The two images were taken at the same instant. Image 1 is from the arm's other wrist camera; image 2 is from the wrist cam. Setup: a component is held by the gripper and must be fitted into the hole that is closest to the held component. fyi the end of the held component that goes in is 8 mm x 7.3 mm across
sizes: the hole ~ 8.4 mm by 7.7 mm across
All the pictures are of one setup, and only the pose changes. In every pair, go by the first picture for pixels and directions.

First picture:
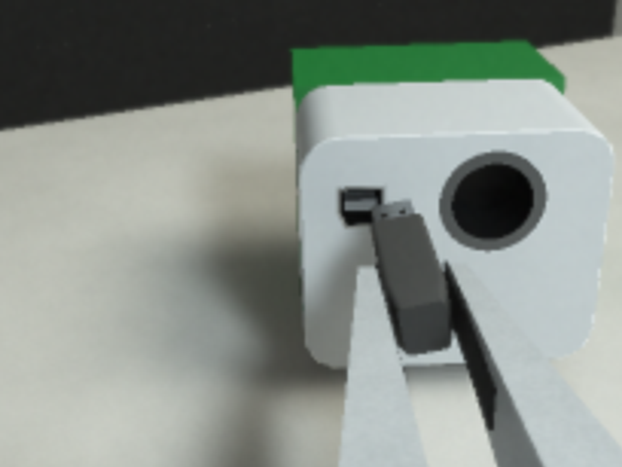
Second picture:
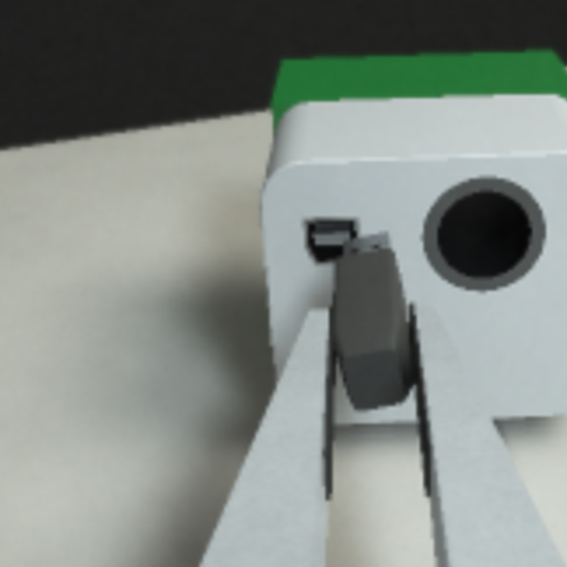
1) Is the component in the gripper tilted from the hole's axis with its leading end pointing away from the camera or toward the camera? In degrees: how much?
0°

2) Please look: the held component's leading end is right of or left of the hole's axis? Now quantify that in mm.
6 mm right

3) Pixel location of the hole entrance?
(360, 207)

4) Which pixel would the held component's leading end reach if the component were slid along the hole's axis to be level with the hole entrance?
(393, 218)

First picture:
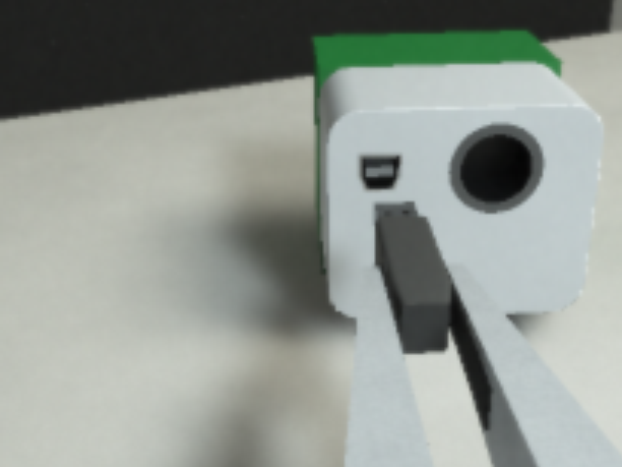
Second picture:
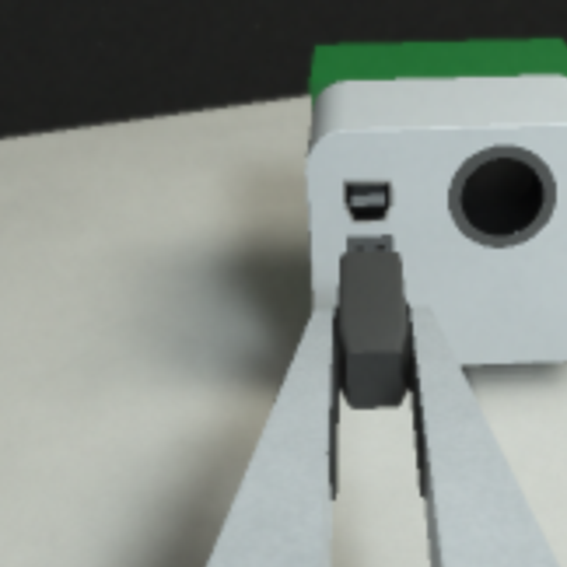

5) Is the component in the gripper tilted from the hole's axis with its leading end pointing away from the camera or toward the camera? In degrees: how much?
0°

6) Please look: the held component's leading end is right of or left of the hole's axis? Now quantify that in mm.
0 mm

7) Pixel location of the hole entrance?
(380, 172)

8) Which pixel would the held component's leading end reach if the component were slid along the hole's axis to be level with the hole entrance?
(380, 172)
